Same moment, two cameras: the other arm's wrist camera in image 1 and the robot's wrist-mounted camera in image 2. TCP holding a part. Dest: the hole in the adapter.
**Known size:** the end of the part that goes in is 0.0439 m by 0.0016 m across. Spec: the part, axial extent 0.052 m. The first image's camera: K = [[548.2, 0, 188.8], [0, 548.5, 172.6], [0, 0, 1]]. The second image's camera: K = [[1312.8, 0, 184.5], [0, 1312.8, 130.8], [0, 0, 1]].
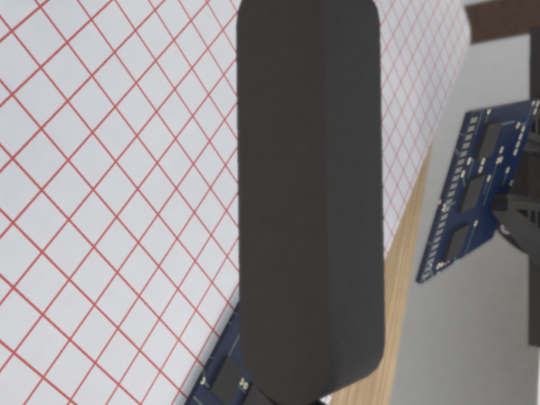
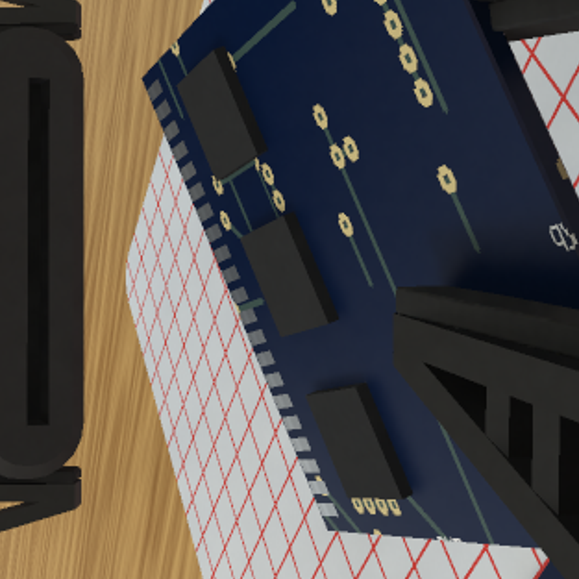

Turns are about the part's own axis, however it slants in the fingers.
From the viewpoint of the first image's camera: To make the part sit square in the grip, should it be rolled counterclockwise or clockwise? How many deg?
20.2° counterclockwise
